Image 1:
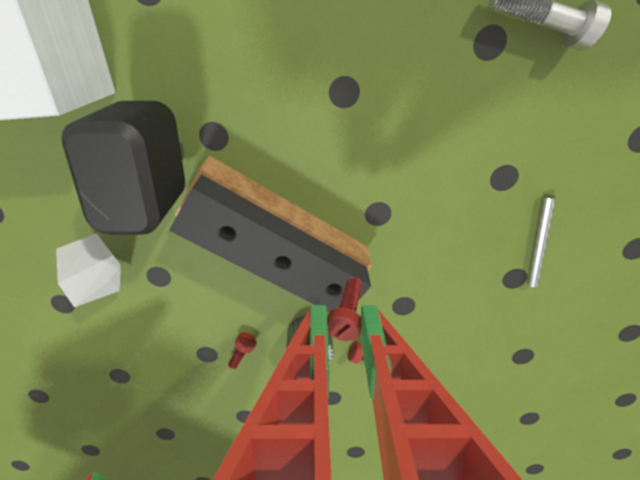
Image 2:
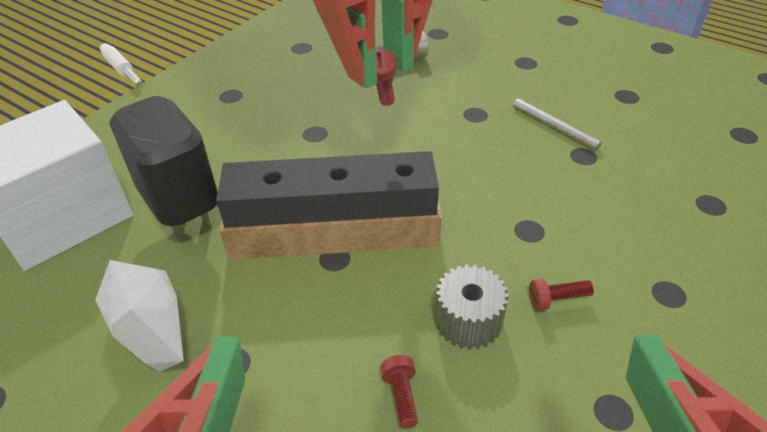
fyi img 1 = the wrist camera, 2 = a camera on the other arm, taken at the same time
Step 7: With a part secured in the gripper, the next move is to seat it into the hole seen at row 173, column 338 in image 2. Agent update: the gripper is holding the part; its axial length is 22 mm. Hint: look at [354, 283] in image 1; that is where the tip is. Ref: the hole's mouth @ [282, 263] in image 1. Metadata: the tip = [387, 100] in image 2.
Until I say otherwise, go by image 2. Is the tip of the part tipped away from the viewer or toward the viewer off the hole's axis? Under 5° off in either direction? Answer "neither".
Away
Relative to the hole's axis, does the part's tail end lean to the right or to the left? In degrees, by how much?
7.6° left
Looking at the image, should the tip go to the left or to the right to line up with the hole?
Left
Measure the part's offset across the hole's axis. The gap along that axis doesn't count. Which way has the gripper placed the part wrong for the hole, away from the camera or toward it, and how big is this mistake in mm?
Away from the camera, 18.5 mm.
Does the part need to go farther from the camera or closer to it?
Closer to the camera, by 18.5 mm.
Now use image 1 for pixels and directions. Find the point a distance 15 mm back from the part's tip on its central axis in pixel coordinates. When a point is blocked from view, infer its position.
[346, 314]
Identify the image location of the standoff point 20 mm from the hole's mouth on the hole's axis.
[279, 294]
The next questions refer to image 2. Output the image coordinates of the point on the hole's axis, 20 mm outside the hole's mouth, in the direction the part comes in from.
[334, 131]
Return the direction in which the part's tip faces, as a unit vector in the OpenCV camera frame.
[0.13, 0.48, 0.87]
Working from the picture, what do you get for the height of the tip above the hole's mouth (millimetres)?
19.2
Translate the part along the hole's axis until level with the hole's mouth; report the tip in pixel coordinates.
[387, 140]
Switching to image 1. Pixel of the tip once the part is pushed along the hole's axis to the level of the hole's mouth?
[349, 254]
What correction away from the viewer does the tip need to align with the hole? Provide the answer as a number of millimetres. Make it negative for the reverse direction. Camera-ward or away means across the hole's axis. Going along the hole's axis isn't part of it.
3.9
